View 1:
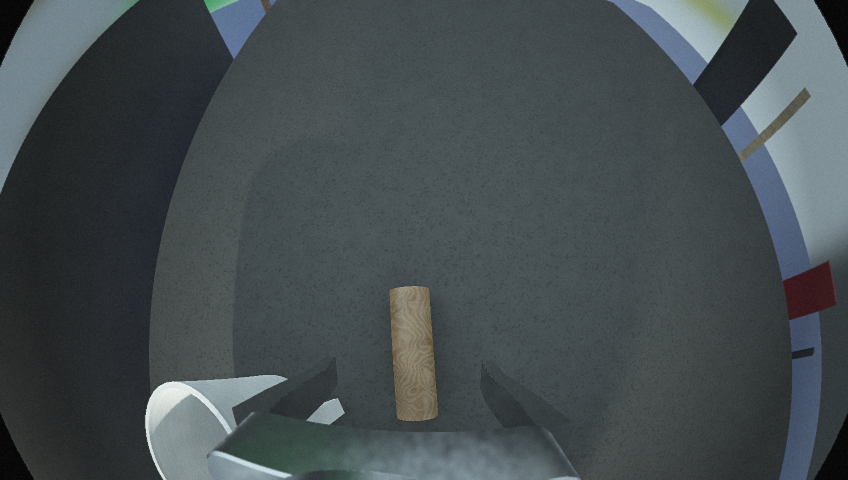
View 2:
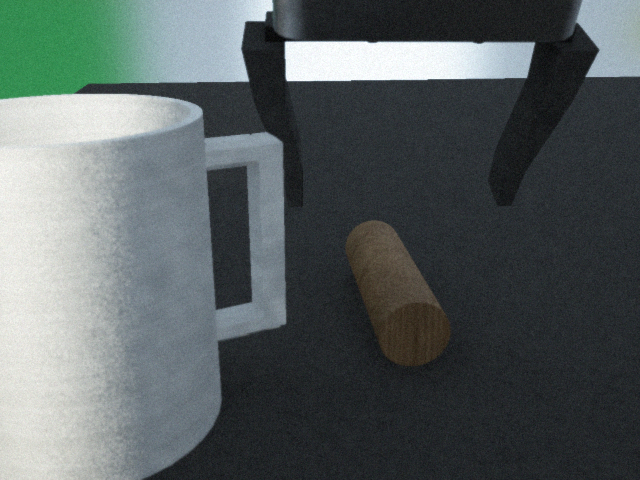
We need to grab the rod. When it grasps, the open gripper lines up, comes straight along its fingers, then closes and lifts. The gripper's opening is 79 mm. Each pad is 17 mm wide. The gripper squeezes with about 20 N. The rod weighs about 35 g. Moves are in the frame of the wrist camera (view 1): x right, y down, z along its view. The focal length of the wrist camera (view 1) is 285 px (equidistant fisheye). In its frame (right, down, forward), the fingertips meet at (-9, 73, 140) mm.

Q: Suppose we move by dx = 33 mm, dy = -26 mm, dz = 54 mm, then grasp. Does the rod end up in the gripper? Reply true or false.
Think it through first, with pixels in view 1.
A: Open fingertips: (402, 306) and (513, 304)
Their height above the table: 20 mm
Way in: a finger hits the rod at (401, 321).
Answer: false

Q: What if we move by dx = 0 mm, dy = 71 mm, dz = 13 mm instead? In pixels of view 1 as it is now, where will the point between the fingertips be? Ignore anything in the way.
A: (411, 454)
